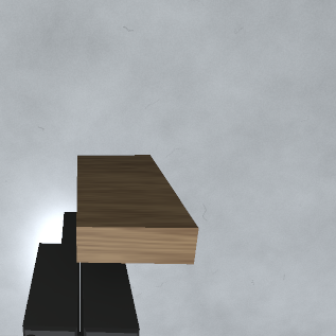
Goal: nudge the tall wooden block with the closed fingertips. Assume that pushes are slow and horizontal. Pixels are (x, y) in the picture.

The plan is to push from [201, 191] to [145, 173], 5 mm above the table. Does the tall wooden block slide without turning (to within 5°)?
Yes
